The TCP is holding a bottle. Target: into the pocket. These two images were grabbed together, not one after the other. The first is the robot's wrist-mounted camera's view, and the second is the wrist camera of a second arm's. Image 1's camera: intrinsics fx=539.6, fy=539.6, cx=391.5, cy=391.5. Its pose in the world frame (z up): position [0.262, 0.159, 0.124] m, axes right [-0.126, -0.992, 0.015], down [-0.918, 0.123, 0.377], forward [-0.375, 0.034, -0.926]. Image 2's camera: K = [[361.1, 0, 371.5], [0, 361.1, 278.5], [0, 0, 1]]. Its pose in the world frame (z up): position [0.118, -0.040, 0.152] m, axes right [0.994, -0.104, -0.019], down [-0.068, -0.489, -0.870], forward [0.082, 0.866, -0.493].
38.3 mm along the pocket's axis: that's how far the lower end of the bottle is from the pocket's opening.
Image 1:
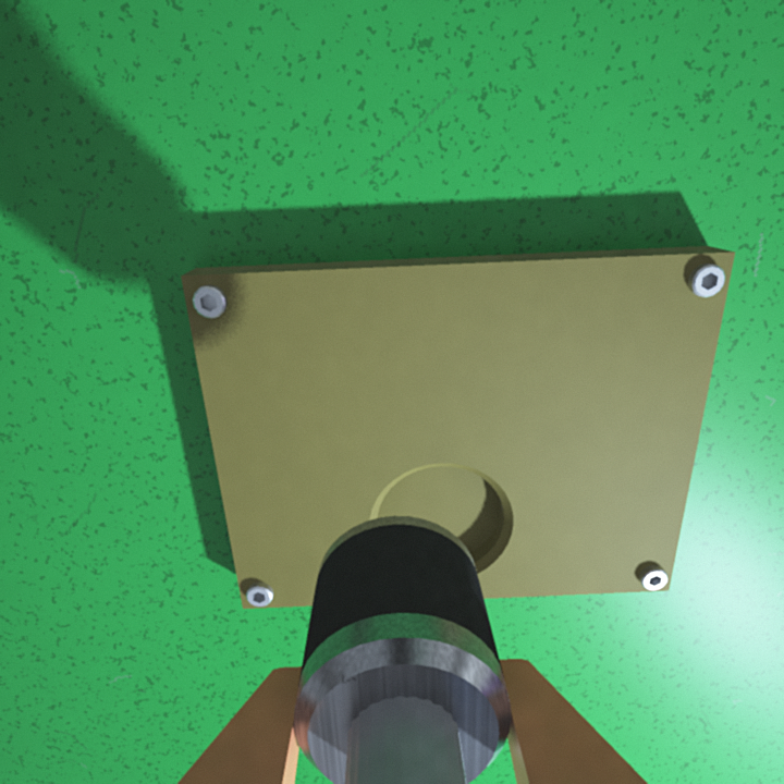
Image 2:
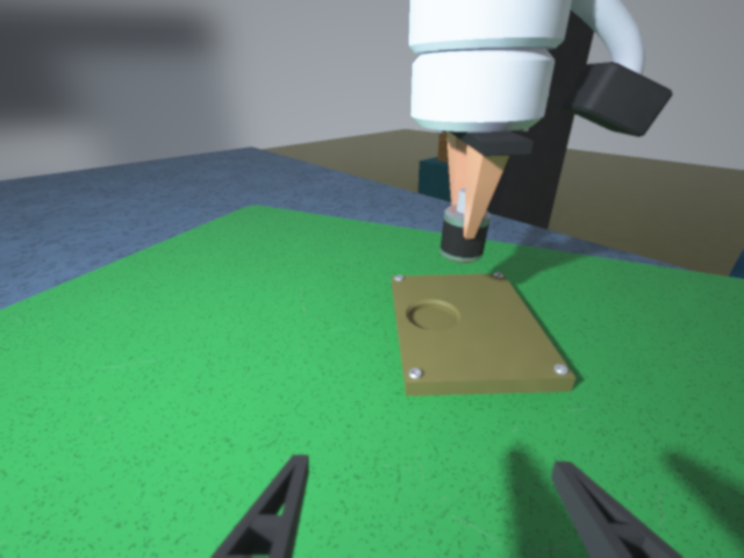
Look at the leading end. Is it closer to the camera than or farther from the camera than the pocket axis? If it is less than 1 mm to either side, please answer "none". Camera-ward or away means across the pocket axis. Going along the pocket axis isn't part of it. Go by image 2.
Farther

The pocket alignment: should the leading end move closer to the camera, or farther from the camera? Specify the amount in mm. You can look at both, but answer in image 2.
Closer, 15 mm

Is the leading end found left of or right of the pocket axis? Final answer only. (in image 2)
Right

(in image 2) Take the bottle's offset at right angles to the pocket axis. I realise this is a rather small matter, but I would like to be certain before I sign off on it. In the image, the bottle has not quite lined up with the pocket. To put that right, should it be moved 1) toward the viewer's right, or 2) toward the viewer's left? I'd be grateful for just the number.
2
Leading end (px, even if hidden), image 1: x=397, y=577
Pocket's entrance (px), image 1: x=441, y=526
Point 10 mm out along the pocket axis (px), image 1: x=445, y=551
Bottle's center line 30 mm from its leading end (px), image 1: x=403, y=736
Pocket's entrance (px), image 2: x=432, y=313
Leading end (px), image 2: x=460, y=254
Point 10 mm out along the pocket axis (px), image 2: x=433, y=301
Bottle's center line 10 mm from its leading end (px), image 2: x=463, y=240
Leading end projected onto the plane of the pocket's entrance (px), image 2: x=455, y=303
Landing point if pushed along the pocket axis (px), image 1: x=393, y=467
